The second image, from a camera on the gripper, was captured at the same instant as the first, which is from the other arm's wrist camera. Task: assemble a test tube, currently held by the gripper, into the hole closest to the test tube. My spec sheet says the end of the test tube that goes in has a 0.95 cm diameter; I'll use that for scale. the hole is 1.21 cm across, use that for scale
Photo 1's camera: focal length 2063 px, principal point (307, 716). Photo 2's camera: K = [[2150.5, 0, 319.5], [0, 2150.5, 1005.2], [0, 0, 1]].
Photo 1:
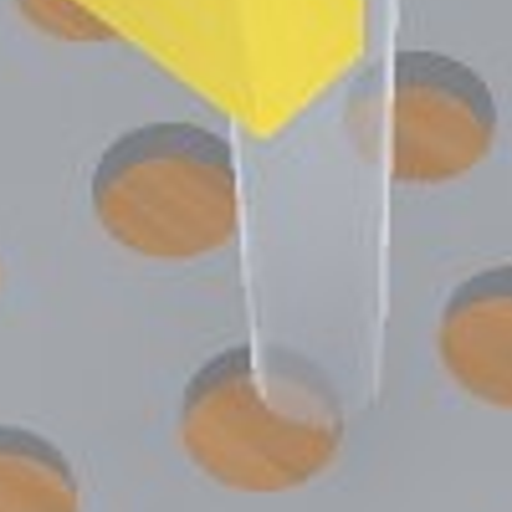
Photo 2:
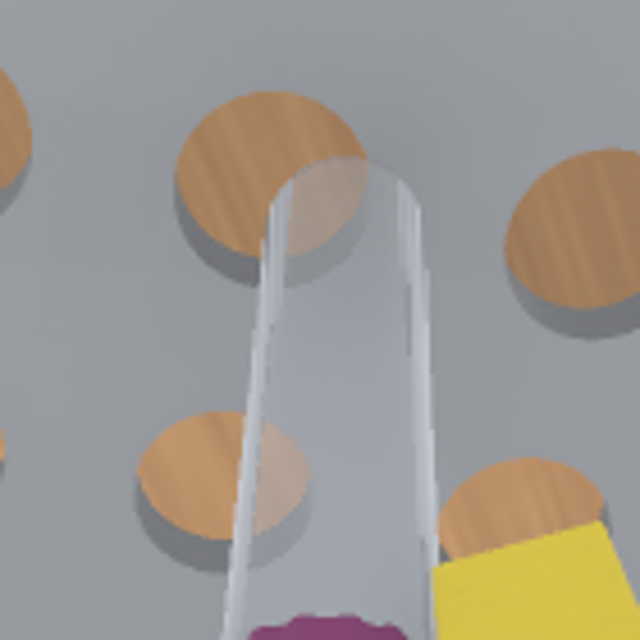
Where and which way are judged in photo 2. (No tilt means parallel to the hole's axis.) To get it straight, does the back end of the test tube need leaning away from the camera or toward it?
Away from the camera

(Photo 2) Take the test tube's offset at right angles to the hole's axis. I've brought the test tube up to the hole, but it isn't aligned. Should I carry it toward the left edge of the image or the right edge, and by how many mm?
The left edge, 4.2 mm

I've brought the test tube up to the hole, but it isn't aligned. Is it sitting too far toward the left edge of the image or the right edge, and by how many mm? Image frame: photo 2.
The right edge, 4.2 mm

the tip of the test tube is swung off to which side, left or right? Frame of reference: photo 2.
right

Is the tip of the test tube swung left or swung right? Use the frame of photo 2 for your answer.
It's swung right.

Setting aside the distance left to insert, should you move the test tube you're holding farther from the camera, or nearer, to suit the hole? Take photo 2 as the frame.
Nearer
